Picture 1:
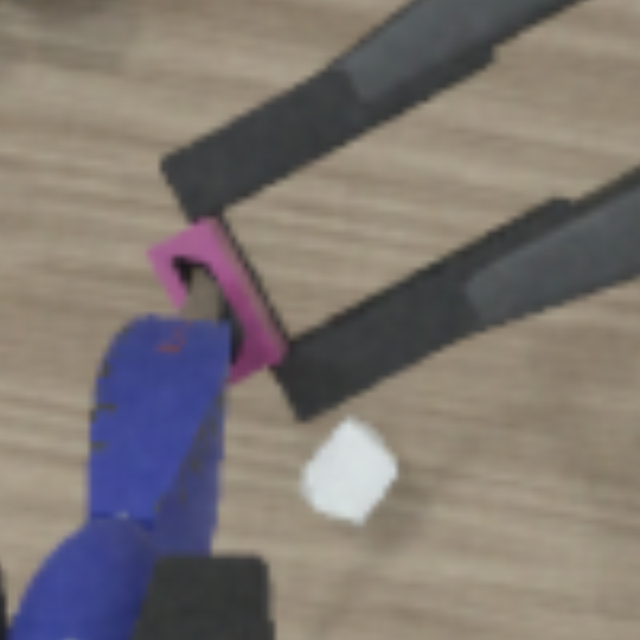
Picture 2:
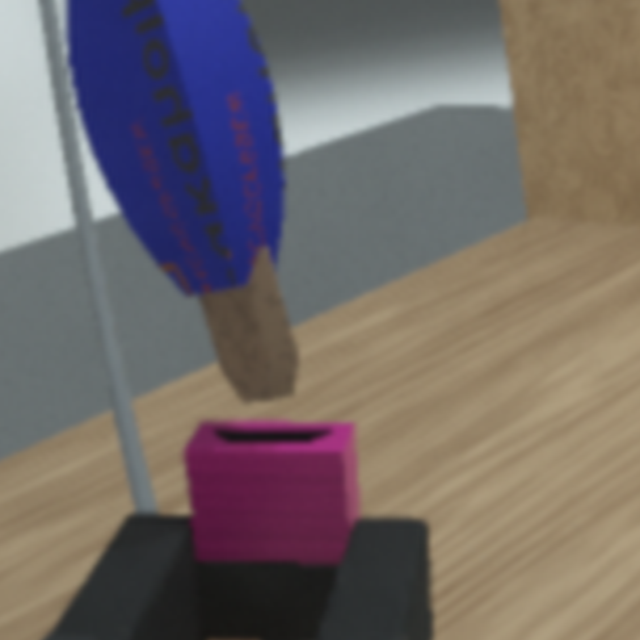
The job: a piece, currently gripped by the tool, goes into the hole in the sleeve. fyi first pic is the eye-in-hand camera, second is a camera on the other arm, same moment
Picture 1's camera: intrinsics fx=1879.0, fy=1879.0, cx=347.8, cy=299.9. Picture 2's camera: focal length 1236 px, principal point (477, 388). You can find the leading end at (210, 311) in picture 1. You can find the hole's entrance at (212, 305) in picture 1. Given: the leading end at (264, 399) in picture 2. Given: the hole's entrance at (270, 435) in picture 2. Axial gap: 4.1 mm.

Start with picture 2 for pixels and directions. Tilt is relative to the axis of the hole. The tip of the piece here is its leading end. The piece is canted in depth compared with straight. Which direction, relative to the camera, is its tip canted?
Toward the camera

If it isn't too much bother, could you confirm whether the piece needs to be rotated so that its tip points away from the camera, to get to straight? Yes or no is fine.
Yes

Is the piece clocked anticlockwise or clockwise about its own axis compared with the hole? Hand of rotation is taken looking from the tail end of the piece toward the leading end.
clockwise

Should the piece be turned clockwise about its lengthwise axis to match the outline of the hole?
no

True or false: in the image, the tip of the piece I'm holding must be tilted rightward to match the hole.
False

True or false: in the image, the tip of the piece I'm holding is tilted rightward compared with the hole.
True

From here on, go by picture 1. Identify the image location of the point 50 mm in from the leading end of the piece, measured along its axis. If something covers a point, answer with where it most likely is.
(116, 567)

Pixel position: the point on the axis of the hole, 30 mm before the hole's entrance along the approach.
(183, 332)

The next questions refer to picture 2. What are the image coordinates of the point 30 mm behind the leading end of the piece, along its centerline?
(176, 108)

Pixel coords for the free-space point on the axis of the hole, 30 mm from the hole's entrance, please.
(241, 148)

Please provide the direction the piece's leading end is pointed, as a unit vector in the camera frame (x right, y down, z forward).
[0.25, 0.95, 0.18]

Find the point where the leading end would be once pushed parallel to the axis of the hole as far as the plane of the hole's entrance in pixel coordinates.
(267, 435)

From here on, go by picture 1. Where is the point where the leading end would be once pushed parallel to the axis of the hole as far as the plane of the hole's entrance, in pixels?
(214, 307)

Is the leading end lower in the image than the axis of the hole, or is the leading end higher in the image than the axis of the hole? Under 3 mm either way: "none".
none
